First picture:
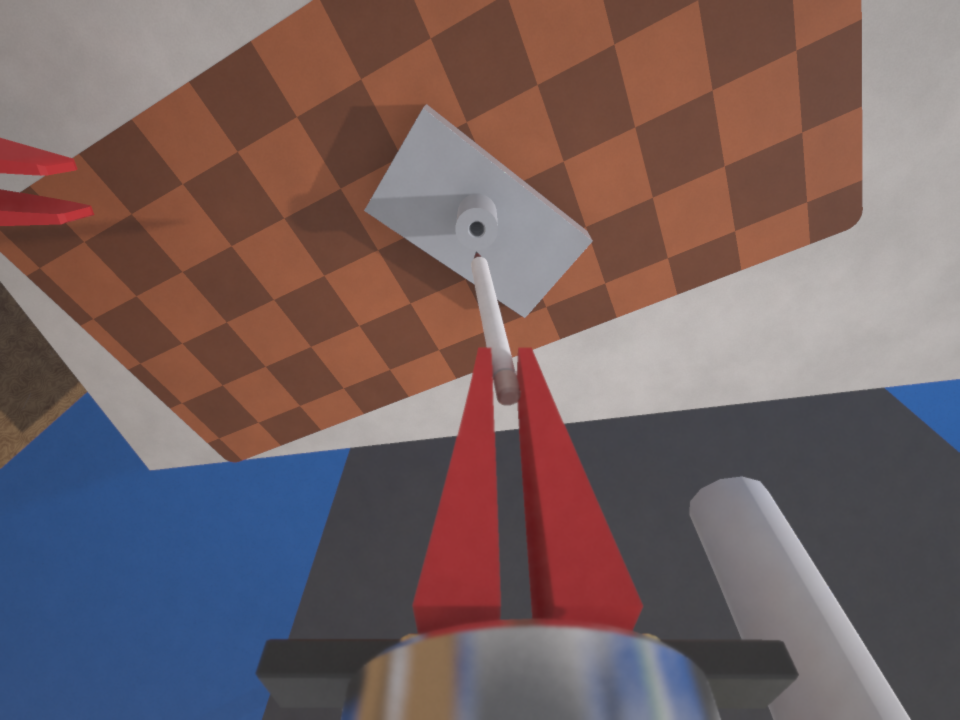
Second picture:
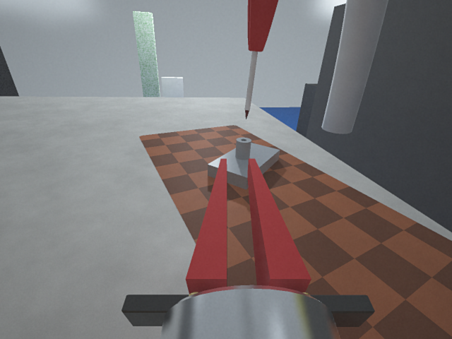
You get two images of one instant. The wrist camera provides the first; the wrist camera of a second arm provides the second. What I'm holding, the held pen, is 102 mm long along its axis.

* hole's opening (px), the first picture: (476, 229)
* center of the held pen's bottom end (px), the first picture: (476, 252)
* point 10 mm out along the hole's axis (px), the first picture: (476, 236)
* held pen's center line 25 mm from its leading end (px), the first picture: (482, 277)
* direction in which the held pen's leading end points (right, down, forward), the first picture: [-0.10, -0.62, 0.78]
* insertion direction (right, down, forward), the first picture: [0.00, -0.57, 0.82]
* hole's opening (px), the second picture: (243, 139)
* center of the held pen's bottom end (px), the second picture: (246, 119)
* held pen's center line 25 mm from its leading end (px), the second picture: (248, 100)
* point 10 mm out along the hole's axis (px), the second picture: (244, 133)
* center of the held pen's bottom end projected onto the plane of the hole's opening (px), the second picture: (244, 139)
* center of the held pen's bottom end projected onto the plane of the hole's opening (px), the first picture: (477, 230)

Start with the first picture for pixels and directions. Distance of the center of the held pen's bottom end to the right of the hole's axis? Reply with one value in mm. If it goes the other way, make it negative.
+0.2

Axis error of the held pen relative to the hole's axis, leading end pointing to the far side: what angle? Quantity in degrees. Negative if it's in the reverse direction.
-4

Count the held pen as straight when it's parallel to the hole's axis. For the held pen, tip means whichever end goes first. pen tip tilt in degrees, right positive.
-6

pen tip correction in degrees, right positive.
6

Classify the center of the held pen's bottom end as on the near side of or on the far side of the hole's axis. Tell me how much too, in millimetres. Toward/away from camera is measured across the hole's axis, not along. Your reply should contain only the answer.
0.7 mm to the far side

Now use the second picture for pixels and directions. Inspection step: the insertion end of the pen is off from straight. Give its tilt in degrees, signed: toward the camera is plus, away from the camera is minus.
7°

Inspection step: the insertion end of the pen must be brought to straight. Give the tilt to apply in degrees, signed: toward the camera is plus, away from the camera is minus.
-7°
